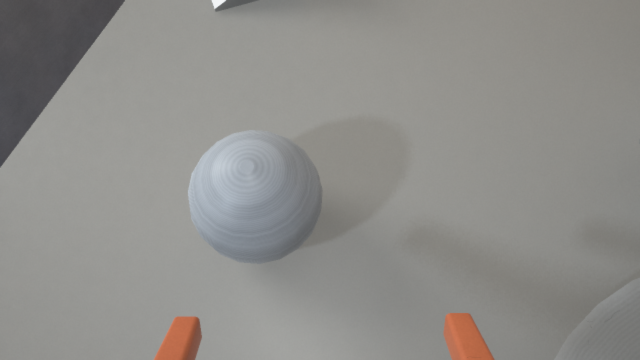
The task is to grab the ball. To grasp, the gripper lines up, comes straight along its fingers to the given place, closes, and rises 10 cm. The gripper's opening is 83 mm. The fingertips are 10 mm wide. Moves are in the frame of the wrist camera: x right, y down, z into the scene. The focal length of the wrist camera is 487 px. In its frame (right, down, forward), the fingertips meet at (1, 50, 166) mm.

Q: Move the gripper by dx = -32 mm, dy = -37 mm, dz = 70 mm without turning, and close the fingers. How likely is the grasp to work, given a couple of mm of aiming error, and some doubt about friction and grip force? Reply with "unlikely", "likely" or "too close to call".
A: likely

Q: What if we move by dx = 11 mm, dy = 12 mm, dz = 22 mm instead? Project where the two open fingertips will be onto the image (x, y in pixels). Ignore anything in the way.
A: (241, 343) and (457, 340)

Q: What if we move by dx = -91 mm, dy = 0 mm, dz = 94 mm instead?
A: (73, 274) and (228, 272)
